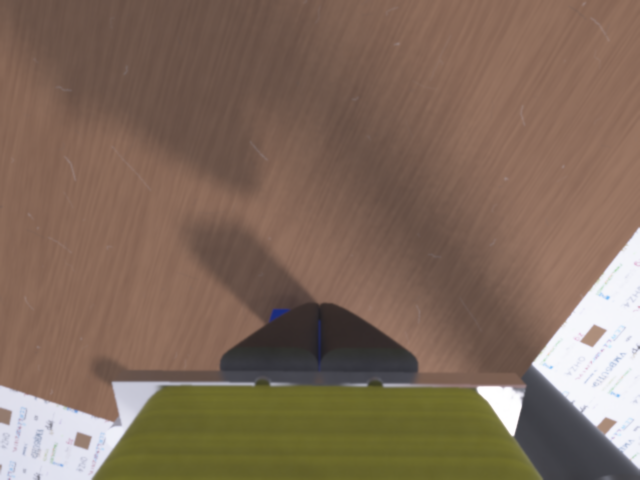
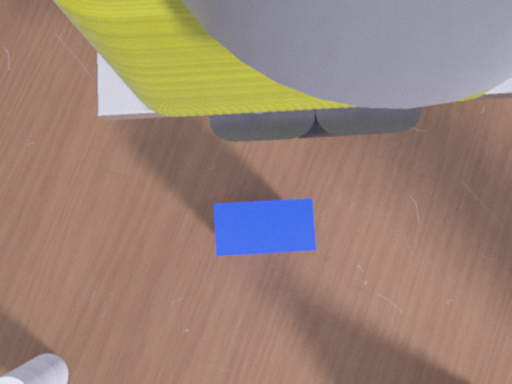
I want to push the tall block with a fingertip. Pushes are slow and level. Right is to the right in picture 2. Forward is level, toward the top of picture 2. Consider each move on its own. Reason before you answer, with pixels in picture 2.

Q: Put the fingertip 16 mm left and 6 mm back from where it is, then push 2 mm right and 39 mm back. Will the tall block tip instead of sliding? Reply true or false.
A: Center of mass: (262, 228)
Path: (258, 135) to (263, 227)
The push is 66 mm up, and the edge of the base is 10 mm past the center of mass.
Tipping takes table friction over about 0.2, and most tables have more.
Answer: true

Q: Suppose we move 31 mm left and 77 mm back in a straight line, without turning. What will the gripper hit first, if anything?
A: Path of the gripper's tip: (294, 121) to (221, 303)
Height above the table: 66 mm to 66 mm
After 28 mm, a finger hits the tall block at (244, 203).
Answer: The tall block
